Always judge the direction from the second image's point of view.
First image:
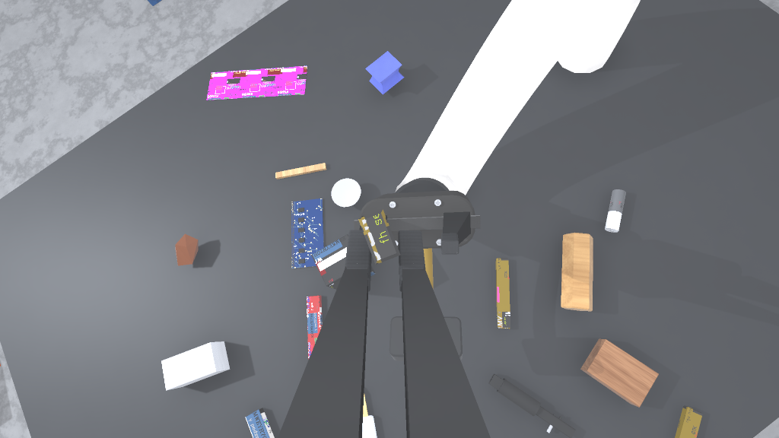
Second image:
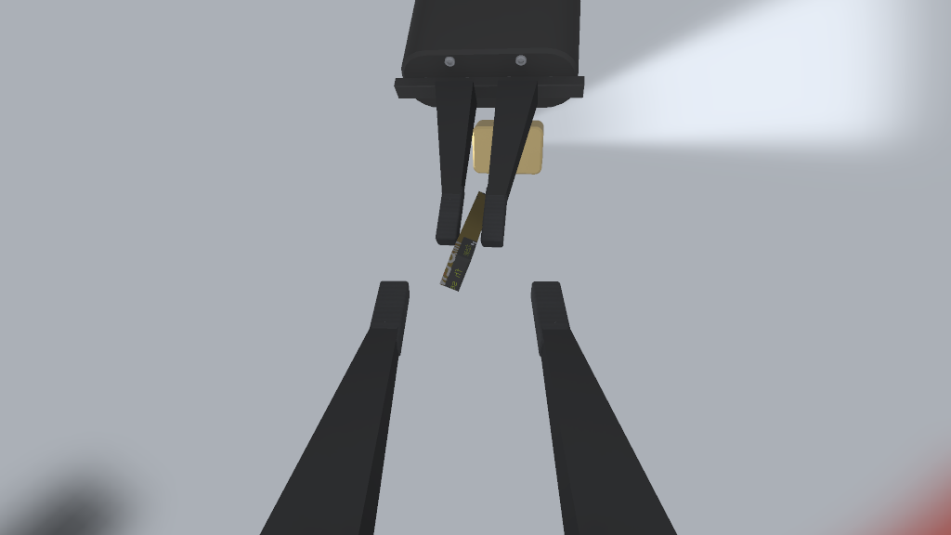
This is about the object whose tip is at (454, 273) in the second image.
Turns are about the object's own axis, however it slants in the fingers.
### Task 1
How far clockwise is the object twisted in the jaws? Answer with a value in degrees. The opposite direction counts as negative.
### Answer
21
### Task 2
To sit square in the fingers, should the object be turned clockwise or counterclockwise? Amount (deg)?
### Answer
21° counterclockwise
